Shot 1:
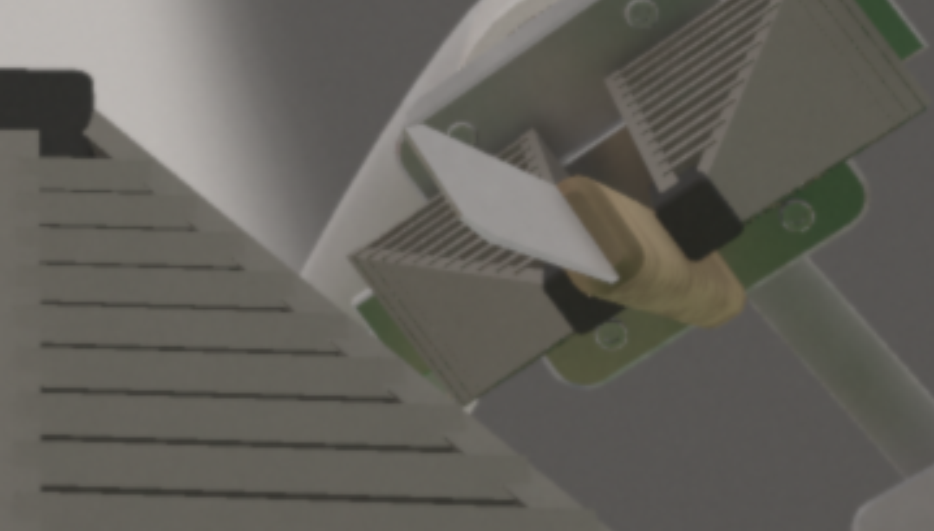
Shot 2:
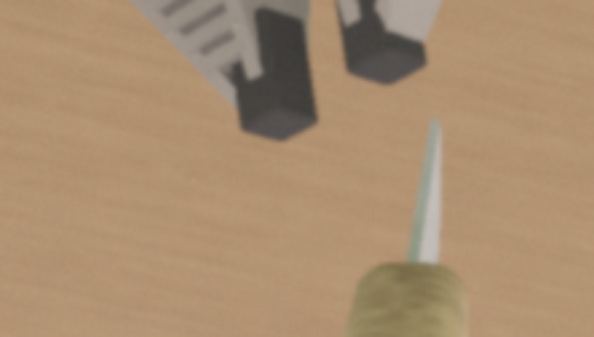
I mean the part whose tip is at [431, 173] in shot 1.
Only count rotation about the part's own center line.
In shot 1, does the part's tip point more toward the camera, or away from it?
toward
